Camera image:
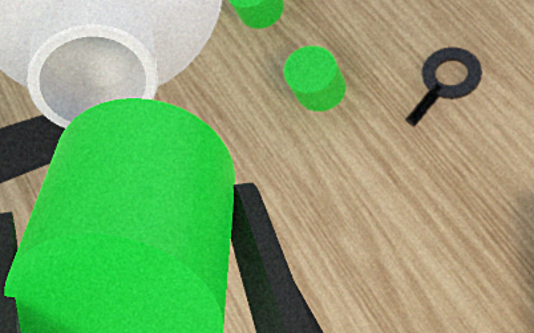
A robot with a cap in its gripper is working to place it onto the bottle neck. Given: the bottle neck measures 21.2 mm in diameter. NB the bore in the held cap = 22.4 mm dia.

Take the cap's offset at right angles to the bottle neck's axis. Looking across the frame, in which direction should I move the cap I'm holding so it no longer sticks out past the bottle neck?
To the left.
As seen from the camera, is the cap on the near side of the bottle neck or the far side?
far
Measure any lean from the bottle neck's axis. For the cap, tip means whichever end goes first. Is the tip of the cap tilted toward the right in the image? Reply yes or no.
yes
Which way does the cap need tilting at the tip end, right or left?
Left
